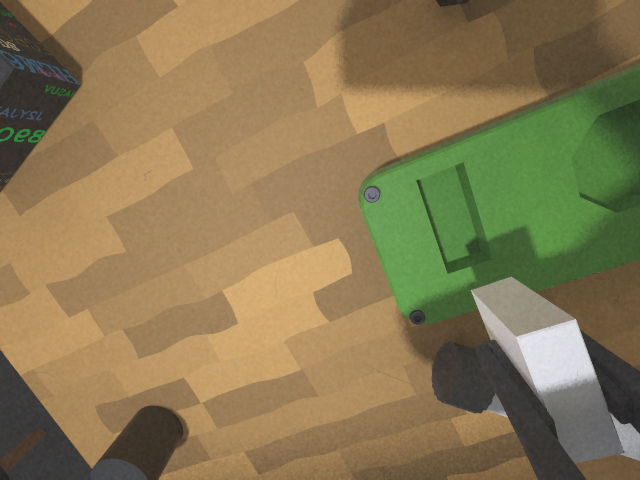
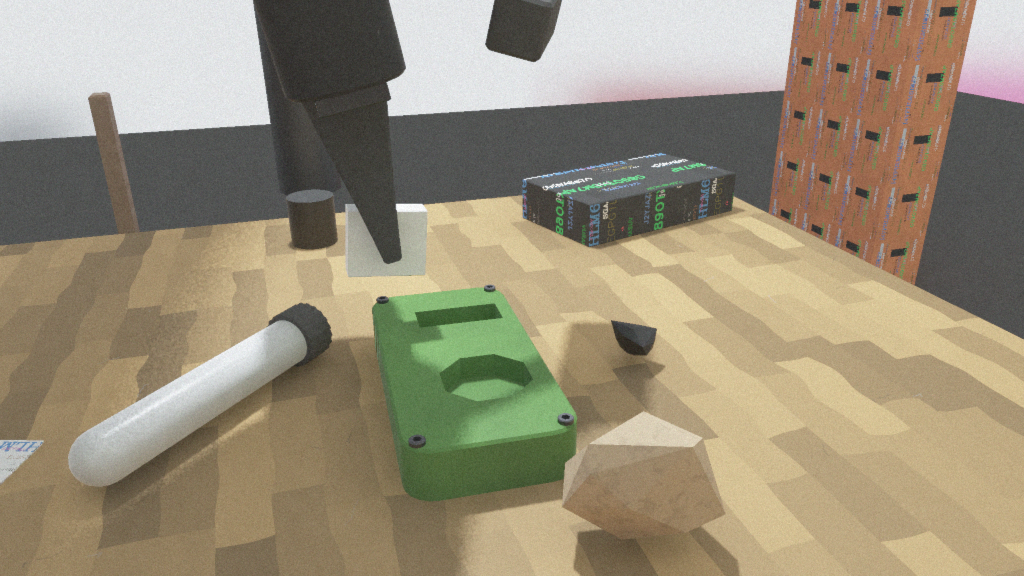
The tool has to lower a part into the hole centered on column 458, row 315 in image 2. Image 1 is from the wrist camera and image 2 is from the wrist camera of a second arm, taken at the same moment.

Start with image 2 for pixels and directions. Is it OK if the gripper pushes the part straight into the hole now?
No. Tilt the part's tail end 5° to the left and 3° toward the viewer, pivoting on its leading end. Twist it 2° clockwise, as seen from its tail end. Move the part 3.04 cm to the right and 0.25 cm away from the viewer. Then guide it straight in.
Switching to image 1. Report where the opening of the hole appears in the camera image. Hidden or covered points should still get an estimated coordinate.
(455, 220)
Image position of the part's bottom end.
(509, 331)
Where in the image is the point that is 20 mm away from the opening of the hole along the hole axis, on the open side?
(479, 235)
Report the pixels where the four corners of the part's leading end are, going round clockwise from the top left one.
(470, 289), (510, 276), (547, 371), (507, 382)
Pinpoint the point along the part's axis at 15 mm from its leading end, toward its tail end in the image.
(536, 359)
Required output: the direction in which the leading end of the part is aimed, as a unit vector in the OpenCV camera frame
[0.15, -0.18, 0.97]
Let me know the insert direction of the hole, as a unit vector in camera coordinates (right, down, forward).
[0.09, -0.25, 0.96]
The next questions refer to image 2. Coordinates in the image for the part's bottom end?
(385, 272)
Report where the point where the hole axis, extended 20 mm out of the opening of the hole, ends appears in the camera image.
(456, 273)
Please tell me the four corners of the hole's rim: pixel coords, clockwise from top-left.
(414, 312), (494, 303), (503, 317), (419, 327)
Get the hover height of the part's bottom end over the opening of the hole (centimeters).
2.34
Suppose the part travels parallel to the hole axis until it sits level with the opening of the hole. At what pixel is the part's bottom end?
(389, 321)
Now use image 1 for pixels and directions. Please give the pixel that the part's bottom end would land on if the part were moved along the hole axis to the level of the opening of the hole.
(476, 296)
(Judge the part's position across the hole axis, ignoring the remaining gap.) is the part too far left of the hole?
no
